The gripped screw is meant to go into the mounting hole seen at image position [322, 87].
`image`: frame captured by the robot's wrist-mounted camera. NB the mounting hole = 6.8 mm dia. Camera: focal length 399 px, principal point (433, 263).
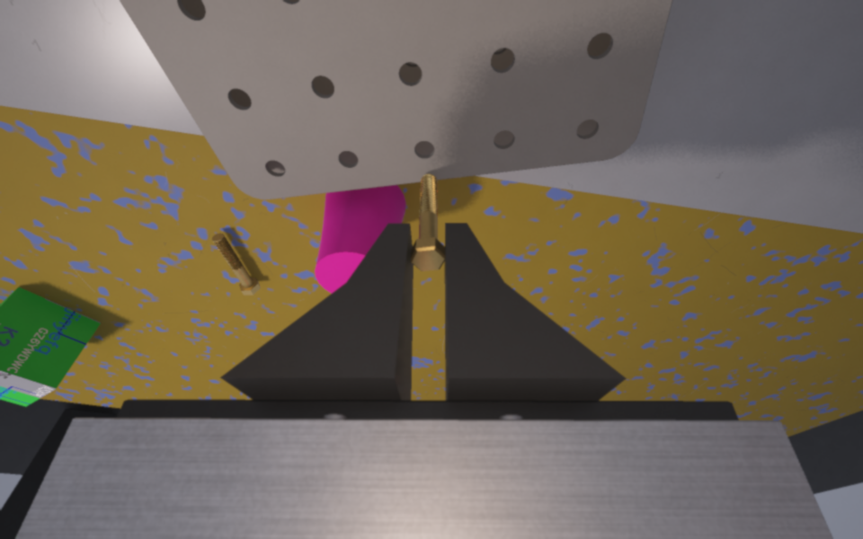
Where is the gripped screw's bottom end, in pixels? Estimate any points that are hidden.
(428, 180)
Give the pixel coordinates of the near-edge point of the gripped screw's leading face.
(431, 173)
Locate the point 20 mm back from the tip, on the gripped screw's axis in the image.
(428, 215)
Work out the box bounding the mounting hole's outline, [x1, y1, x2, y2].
[311, 75, 334, 98]
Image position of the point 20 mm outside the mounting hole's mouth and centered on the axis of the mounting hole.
(308, 120)
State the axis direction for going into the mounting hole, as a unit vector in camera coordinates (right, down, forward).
[0.01, -0.74, 0.67]
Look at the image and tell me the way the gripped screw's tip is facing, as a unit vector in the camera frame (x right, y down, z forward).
[0.00, -0.71, 0.70]
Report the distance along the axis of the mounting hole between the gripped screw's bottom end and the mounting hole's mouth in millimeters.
1 mm
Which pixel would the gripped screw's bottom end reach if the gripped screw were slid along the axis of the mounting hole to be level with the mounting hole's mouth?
(429, 178)
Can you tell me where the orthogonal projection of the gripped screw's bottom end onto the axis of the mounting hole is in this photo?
(322, 89)
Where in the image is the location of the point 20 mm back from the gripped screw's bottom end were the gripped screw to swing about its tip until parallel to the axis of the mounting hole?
(427, 217)
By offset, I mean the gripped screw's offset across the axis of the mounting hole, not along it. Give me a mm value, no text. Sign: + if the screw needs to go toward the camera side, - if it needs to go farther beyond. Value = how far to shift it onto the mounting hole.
23
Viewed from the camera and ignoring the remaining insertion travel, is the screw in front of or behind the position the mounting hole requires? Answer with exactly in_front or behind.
behind
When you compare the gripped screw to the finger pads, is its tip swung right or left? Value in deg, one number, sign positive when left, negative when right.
1
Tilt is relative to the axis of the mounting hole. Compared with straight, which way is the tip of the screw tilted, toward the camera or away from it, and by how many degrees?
Away from the camera, 3°
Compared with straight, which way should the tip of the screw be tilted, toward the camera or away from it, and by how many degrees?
Toward the camera, 3°
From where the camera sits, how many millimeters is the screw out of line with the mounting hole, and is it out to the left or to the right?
39 mm, to the right
